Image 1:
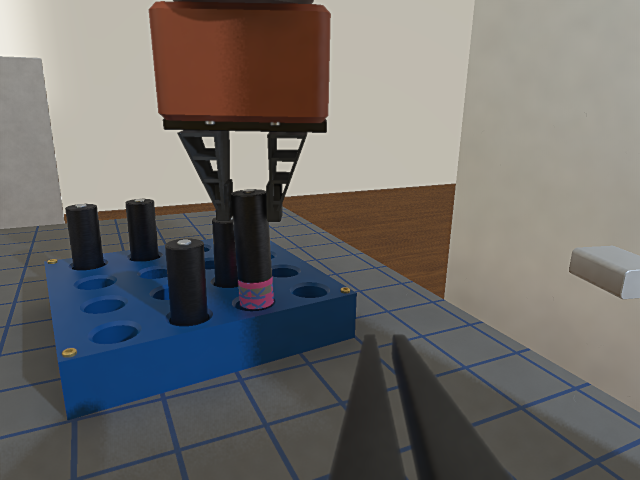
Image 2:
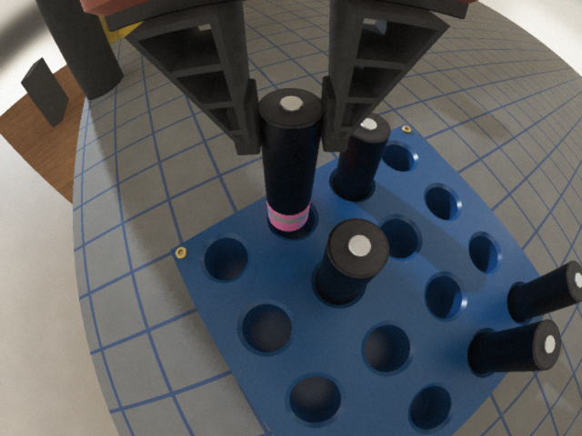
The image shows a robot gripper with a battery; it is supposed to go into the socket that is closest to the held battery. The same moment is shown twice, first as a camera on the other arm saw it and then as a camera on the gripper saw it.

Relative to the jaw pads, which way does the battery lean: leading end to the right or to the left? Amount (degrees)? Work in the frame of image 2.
left, 3 deg
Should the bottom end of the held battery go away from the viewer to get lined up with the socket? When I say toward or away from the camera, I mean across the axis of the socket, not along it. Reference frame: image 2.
no
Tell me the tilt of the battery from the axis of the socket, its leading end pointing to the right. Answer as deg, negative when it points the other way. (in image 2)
-3
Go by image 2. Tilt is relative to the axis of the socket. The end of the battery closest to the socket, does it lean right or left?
It leans left.
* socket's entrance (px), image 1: (253, 301)
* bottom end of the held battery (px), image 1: (257, 302)
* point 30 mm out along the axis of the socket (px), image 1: (252, 256)
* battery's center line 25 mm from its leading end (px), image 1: (254, 264)
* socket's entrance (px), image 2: (292, 217)
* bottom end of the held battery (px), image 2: (288, 213)
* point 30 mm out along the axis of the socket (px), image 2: (291, 184)
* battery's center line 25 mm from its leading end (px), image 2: (288, 186)
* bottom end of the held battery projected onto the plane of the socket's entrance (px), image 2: (288, 214)
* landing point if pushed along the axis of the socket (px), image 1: (257, 303)
